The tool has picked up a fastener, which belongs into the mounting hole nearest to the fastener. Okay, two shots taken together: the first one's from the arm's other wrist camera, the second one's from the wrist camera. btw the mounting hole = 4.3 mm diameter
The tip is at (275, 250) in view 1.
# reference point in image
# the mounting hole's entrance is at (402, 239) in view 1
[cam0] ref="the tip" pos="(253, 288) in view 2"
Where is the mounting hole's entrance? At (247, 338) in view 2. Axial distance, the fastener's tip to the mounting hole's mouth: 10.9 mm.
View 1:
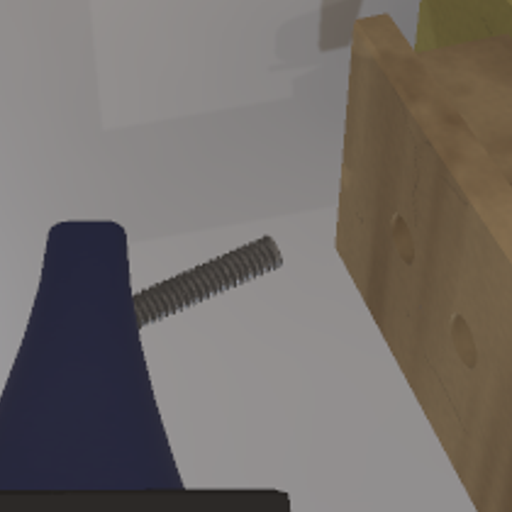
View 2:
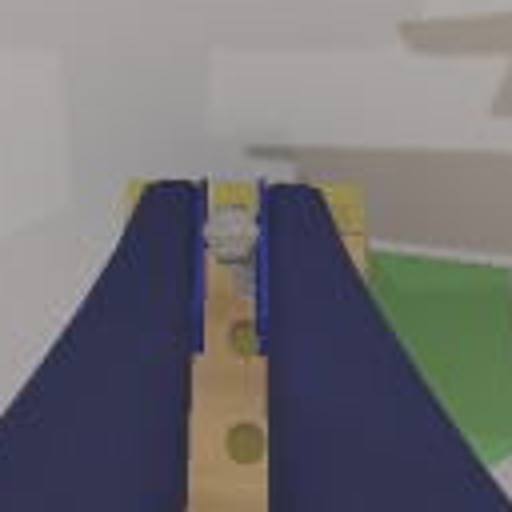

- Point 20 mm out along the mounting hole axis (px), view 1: (176, 292)
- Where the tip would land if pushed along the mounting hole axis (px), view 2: (251, 324)
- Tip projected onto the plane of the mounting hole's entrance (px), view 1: (395, 222)
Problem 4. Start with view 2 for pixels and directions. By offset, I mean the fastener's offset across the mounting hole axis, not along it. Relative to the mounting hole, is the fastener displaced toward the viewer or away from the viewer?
Away from the viewer
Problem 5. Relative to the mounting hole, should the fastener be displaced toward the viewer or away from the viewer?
Toward the viewer
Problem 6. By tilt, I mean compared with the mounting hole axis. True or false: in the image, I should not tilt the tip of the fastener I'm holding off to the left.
False
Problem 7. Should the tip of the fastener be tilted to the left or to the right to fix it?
The tip should be tilted to the left.
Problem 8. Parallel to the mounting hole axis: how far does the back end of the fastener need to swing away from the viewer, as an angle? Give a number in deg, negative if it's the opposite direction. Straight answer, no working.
8
